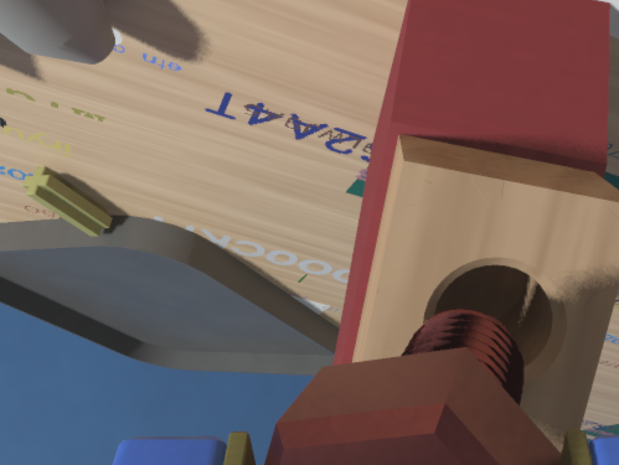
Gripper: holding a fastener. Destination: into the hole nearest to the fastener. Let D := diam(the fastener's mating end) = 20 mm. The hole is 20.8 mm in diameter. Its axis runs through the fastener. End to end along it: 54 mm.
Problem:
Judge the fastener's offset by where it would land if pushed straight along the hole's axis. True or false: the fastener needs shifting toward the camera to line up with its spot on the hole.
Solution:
True
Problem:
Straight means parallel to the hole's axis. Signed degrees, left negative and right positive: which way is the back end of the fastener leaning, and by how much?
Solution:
-12.9°
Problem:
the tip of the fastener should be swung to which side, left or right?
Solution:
left
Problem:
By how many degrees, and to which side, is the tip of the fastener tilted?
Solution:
12.9° to the right
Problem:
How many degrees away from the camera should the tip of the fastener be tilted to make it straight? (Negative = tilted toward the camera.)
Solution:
-7.6°
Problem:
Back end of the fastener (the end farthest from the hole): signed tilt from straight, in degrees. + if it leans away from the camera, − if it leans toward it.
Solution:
-7.6°
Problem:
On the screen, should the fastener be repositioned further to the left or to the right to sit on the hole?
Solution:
It should be repositioned further to the right.
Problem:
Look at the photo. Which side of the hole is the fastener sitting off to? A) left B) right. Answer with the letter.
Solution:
A
